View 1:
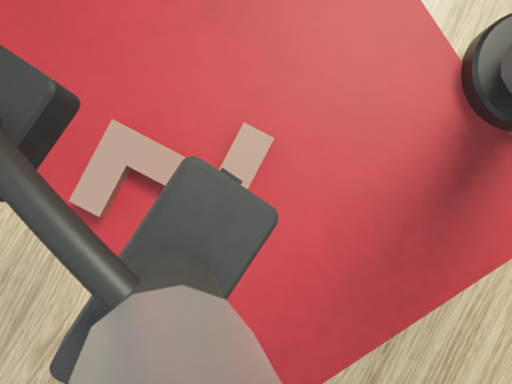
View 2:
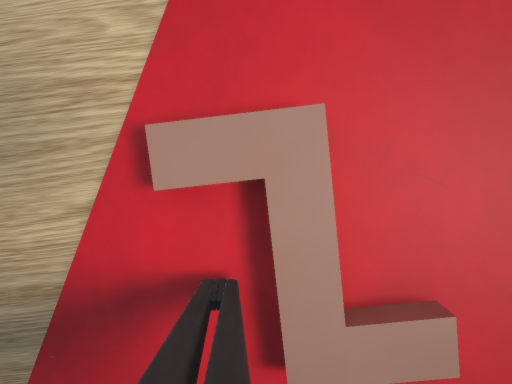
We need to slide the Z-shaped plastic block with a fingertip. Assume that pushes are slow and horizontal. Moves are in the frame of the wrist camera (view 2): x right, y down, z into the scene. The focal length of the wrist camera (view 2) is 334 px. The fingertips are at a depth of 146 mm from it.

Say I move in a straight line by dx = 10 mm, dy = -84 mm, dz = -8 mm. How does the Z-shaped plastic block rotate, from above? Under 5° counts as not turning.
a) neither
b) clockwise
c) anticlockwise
b
